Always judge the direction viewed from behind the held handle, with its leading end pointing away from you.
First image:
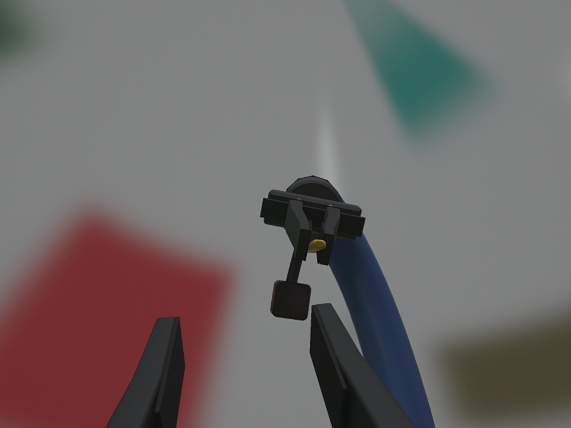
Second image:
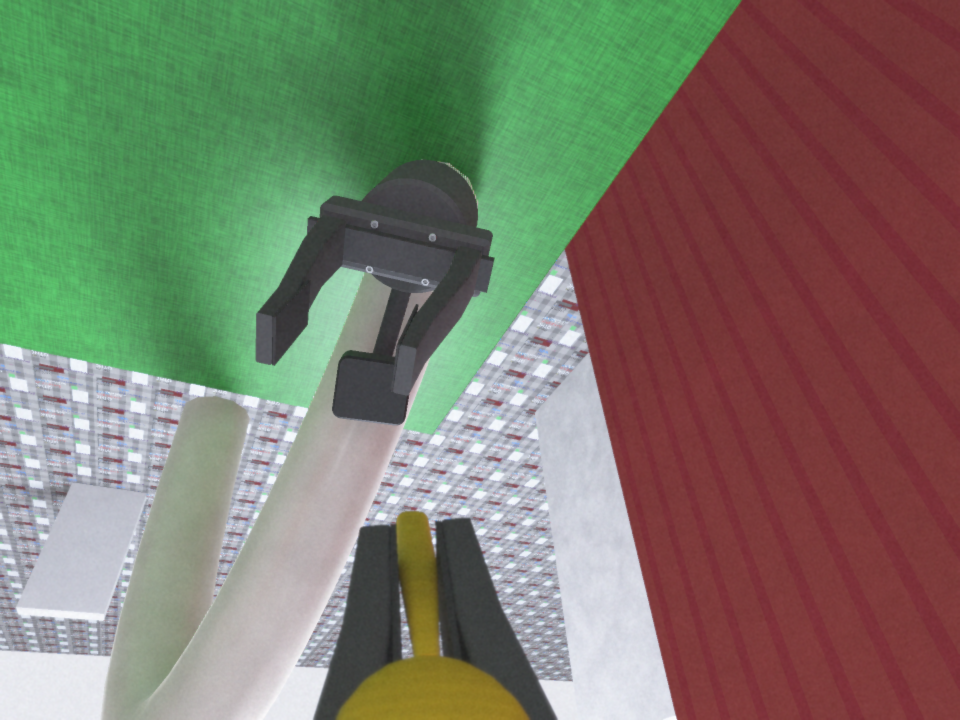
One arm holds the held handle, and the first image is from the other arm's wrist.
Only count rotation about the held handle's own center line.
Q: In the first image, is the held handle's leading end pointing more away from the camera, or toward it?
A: Toward
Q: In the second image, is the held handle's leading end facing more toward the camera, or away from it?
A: Away
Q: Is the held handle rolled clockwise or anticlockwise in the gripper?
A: Clockwise
